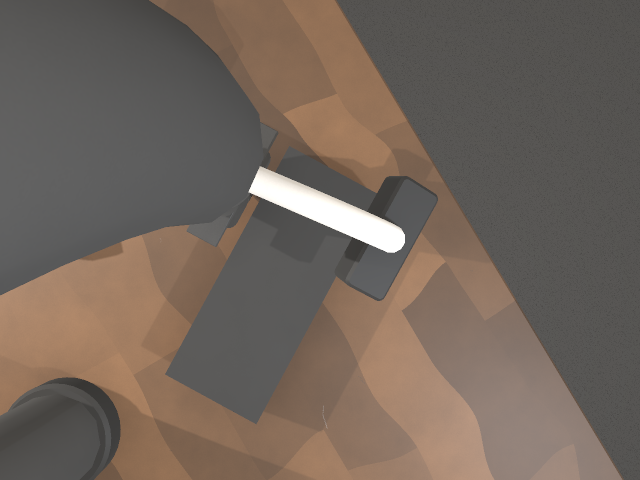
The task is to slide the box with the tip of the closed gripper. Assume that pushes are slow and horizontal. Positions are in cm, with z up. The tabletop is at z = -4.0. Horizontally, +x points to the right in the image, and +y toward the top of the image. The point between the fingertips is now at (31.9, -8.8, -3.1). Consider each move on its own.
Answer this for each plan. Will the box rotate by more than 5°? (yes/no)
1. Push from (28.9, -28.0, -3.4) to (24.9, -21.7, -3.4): yes
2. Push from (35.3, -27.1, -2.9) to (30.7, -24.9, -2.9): yes
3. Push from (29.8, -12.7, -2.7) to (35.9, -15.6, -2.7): yes
